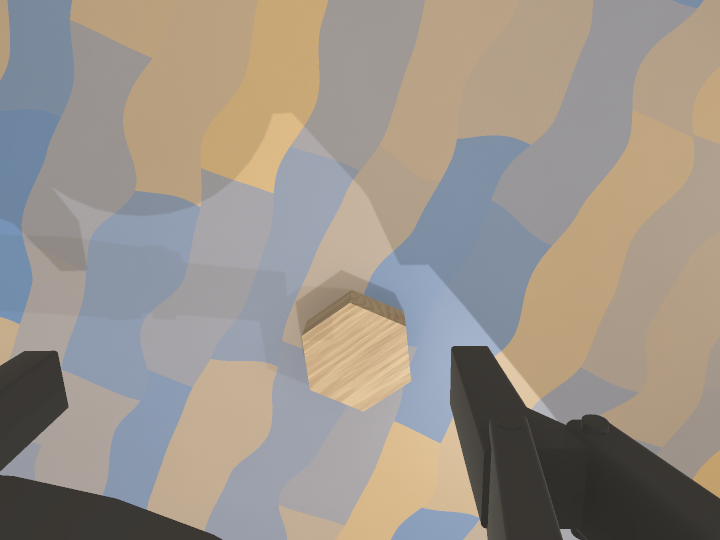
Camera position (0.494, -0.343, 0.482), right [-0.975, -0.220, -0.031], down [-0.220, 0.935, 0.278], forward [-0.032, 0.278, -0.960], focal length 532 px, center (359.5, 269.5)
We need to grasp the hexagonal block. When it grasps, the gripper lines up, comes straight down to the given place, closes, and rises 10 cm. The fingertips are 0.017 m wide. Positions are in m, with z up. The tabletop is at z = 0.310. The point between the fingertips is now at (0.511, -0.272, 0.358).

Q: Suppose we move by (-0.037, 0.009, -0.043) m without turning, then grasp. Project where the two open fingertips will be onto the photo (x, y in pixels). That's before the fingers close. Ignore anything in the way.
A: (237, 365) and (532, 362)

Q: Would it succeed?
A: Yes
